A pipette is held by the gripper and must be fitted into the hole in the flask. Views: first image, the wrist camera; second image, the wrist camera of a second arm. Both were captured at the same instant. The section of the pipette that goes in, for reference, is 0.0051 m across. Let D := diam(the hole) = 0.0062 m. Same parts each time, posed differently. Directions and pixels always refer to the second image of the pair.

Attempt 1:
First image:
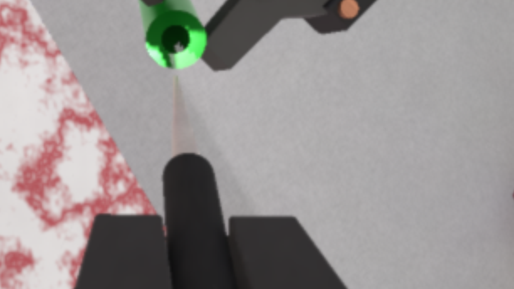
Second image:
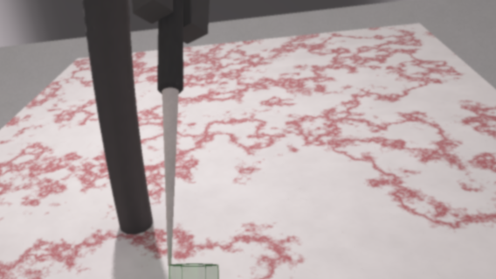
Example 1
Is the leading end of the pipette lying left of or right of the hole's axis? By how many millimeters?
6.3 mm left
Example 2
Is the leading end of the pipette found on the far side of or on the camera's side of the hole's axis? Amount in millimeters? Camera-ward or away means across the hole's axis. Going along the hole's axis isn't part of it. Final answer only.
5.4 mm to the far side
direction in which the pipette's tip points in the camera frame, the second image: [-0.02, 0.95, -0.30]

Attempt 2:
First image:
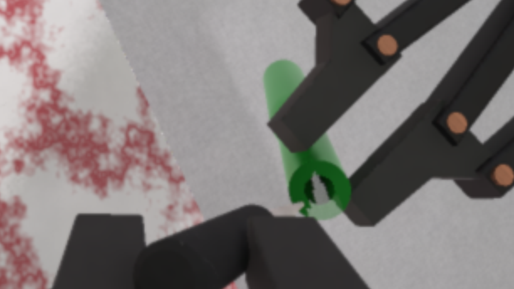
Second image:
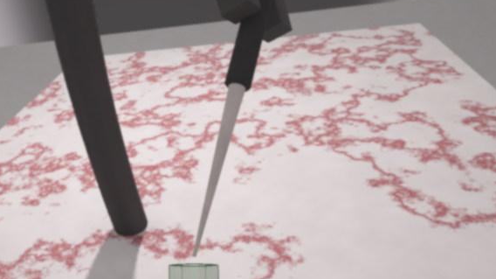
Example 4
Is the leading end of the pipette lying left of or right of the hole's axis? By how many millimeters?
0.2 mm right
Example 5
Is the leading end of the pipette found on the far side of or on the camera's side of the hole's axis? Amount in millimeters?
4.5 mm to the far side
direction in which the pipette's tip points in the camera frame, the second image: [-0.27, 0.92, -0.28]
